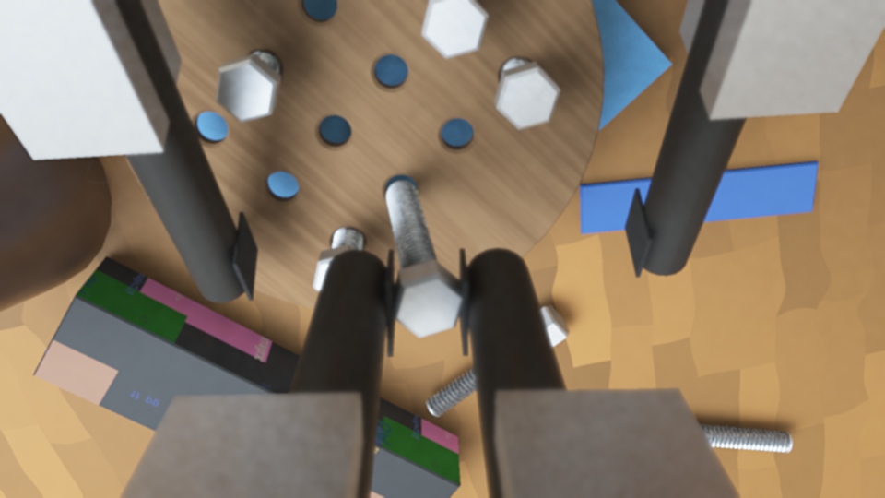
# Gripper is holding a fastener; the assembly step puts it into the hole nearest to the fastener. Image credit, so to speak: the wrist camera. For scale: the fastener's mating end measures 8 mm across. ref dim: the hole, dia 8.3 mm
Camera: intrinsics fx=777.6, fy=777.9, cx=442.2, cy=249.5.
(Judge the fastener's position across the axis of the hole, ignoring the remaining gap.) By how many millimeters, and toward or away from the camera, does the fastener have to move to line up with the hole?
1 mm away from the camera.
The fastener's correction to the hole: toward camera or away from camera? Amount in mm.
Away from camera, 1 mm.
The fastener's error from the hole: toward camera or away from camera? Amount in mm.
Toward camera, 1 mm.
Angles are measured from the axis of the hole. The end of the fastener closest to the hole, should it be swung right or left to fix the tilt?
It should be swung right.
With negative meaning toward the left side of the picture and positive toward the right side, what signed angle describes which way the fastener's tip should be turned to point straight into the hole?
+7°
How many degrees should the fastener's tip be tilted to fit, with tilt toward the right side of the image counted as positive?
7°
